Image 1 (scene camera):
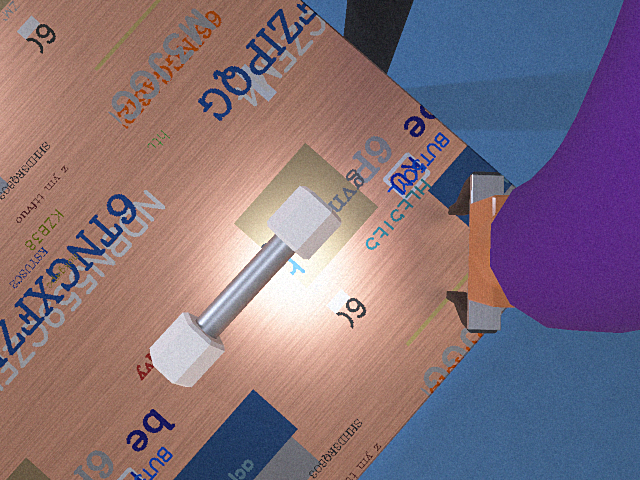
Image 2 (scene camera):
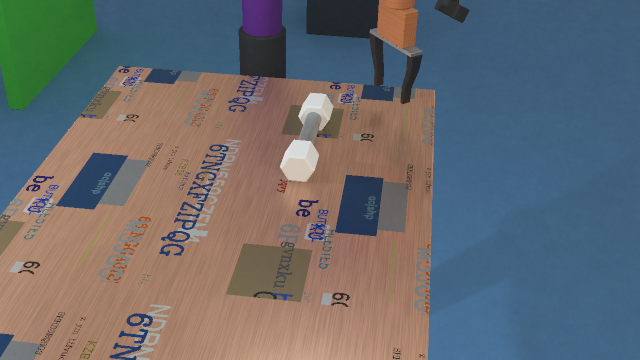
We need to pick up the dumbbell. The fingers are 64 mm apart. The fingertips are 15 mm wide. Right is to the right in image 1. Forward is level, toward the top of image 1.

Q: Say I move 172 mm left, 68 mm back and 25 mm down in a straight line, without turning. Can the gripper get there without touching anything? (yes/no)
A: no
